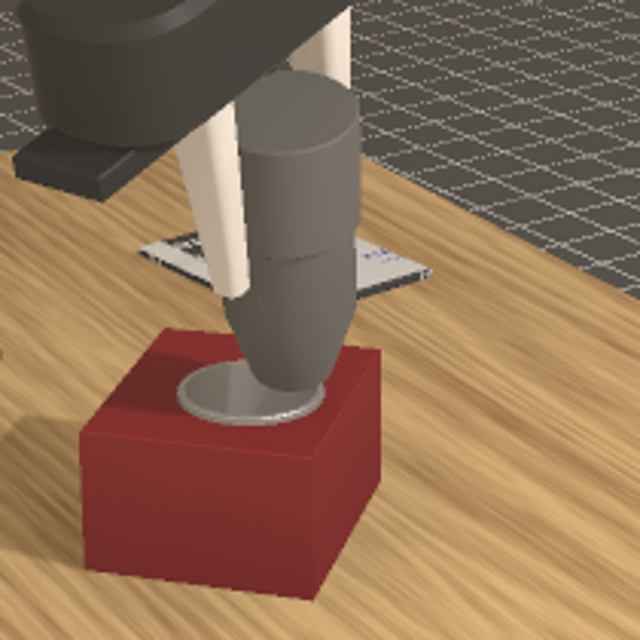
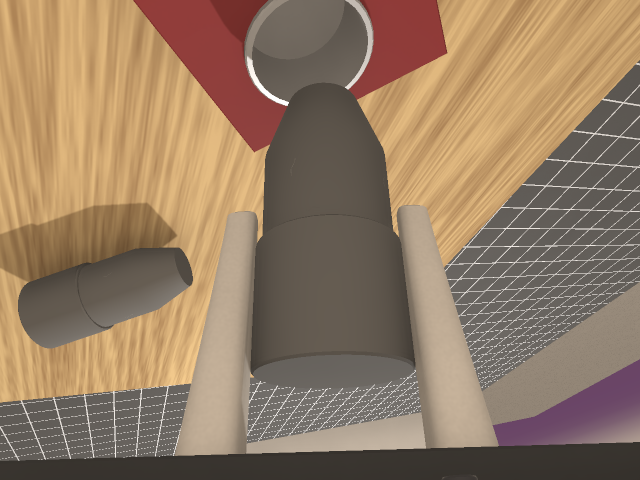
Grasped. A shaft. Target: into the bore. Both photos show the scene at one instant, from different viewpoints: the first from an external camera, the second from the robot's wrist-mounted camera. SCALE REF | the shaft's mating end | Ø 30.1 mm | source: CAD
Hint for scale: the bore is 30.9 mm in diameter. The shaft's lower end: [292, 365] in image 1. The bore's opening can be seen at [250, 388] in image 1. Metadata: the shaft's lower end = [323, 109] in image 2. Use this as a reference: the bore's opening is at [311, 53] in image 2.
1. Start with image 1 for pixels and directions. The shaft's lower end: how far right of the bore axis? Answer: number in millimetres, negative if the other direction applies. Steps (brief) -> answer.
Leading end at [292, 365], bore at [250, 388]
Gap along the axis ≈ 8.3 mm
Pushed straight in, it lands at [292, 398]
Its miss has a component of 41.7 px right
Scale that way ≈ 4.31 px/mm
Offset = 41.7 / 4.31 = 9.7 mm
Answer: 9.7
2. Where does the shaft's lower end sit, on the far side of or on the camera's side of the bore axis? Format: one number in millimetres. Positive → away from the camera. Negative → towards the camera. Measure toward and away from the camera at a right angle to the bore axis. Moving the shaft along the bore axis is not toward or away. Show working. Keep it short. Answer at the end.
Image 1: leading end at [292, 365], bore at [250, 388]
Image 2: leading end at [323, 109], bore at [311, 53]
Let g be the gap along the axis, d the offset away from image 1's camera, and s the offset to the right in image 1
s ≈ 9.7 mm
In image 1 it looks 5.0 mm out along the axis: 0.91 g + 0.41 d = 5.0
In image 2 it looks -2.8 mm across the axis (right is positive): 0.94 d + 0.33 s = -2.8
Solving: g = 8.4 mm, d = -6.4 mm
Answer: -6.4
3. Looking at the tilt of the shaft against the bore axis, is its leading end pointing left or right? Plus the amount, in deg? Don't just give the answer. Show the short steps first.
Leading end at [292, 365]
50 mm back along its center line: [285, 187]
If it were straight, that would be at [290, 160]
The difference has a component of 5.5 px left
At about 4.55 px/mm, that's 5.5 / 4.55 = 1.2 mm
Its rear end leans asin(1.2 / 50) = 1° that way, so its leading end points right
Answer: Right, 1°
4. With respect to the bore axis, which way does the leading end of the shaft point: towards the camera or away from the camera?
Away
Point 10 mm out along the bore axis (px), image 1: [249, 348]
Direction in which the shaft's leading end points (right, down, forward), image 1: [0.11, 0.78, 0.62]
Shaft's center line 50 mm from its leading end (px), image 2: [329, 280]
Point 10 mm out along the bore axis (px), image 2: [320, 76]
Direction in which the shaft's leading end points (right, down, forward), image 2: [-0.03, -0.89, 0.46]
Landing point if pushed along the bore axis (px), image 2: [315, 90]
